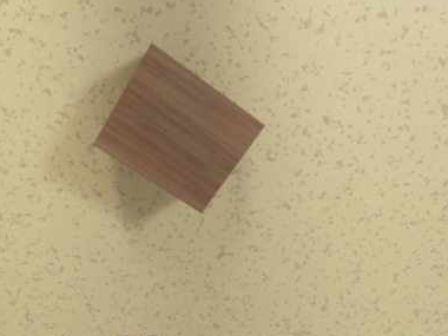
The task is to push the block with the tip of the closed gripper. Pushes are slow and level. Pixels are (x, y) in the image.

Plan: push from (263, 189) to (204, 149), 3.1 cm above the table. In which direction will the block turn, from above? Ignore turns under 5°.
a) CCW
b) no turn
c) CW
b
